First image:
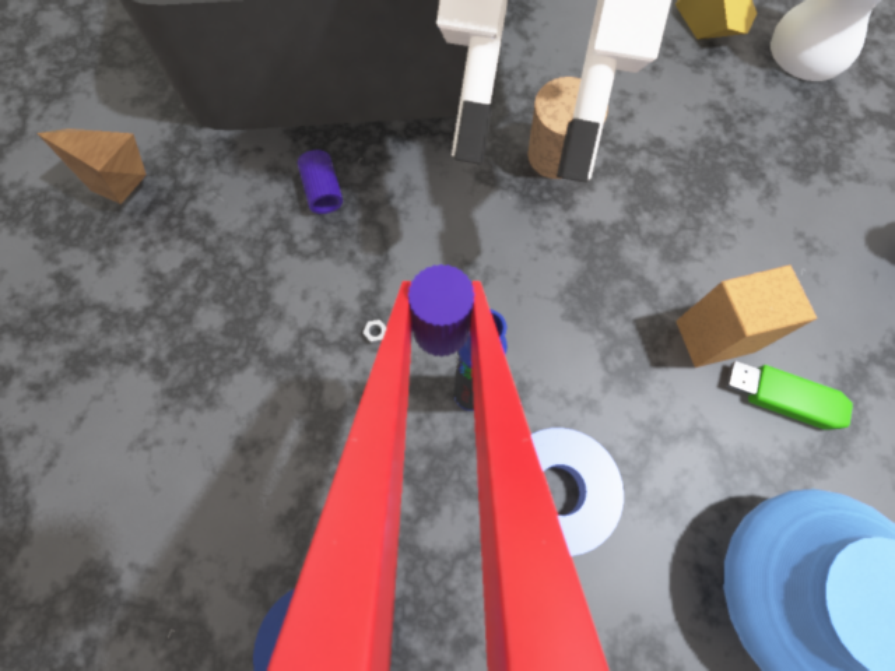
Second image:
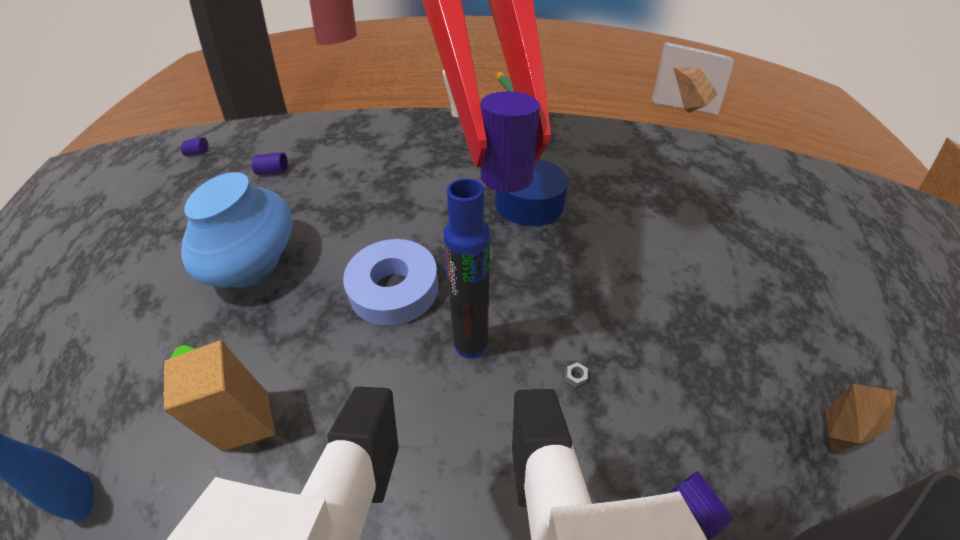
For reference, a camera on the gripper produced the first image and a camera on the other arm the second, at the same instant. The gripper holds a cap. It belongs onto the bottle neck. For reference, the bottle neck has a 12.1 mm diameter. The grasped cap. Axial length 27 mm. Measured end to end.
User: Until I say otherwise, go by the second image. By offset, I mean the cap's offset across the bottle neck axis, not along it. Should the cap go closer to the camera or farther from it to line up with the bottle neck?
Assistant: Closer
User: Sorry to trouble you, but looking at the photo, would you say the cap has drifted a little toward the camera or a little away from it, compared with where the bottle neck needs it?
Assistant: away
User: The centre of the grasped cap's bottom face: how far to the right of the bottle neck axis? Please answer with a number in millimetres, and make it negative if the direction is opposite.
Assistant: 13.4
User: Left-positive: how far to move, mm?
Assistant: 13.4 mm
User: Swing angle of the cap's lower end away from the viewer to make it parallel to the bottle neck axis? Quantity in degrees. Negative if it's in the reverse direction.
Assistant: -1.0
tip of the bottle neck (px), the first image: [487, 326]
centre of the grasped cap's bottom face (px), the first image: [441, 329]
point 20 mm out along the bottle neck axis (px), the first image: [492, 302]
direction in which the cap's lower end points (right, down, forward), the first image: [-0.02, 0.35, 0.94]
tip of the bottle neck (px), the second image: [465, 188]
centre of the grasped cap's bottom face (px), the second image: [506, 176]
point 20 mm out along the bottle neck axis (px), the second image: [463, 134]
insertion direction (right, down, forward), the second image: [0.00, 0.67, 0.74]
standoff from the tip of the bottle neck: 1.8 mm
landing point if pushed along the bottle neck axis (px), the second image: [506, 181]
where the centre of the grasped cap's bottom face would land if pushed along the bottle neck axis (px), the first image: [441, 331]
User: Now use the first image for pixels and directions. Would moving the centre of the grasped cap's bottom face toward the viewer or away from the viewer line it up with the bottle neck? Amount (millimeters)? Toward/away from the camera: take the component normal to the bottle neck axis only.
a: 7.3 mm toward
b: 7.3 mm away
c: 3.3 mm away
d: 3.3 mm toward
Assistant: c
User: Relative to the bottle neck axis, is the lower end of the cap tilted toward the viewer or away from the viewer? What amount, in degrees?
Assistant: toward, 1.0°
